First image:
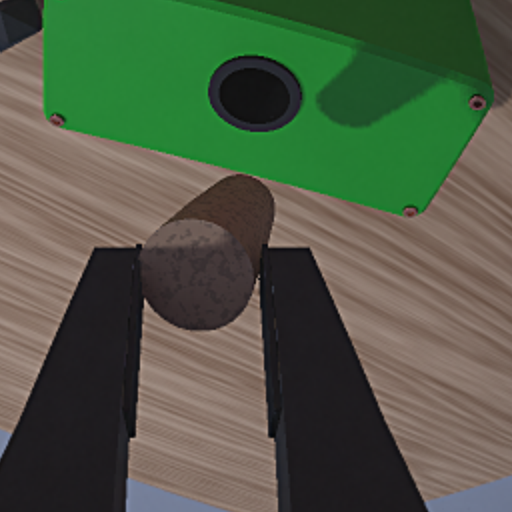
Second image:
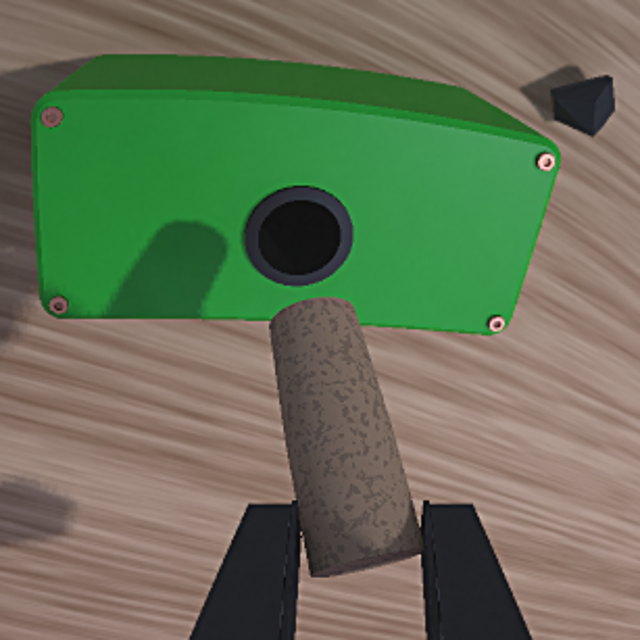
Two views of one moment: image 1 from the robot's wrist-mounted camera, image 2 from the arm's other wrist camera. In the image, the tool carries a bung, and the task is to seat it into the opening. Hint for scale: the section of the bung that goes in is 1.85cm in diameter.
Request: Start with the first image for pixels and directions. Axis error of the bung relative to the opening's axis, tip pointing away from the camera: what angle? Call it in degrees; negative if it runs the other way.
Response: 33

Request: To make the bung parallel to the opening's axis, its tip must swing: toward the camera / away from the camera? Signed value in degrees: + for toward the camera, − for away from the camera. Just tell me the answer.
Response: 33

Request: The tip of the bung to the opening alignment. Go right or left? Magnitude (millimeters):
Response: left, 2 mm

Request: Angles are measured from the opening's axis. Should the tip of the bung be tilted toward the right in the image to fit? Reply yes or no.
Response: no

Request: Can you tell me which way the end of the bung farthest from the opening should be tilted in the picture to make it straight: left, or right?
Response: Right

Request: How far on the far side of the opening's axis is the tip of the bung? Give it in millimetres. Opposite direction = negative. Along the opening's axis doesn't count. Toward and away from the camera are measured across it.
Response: 0
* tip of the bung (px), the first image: (240,208)
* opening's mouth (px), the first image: (254,97)
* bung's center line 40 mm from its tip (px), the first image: (201,265)
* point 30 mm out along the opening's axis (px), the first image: (238,174)
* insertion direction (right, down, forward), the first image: [0.18, -0.78, 0.60]
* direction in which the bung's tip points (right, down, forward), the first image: [0.22, -0.32, 0.92]
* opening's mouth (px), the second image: (299,238)
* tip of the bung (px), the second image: (312,319)
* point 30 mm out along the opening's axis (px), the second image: (316,295)
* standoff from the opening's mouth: 40 mm
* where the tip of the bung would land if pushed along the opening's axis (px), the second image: (290,237)
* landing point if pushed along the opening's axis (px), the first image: (261,99)

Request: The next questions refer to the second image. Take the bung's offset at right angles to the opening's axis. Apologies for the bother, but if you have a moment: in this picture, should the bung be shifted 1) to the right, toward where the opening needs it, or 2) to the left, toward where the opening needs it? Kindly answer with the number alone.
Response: 1
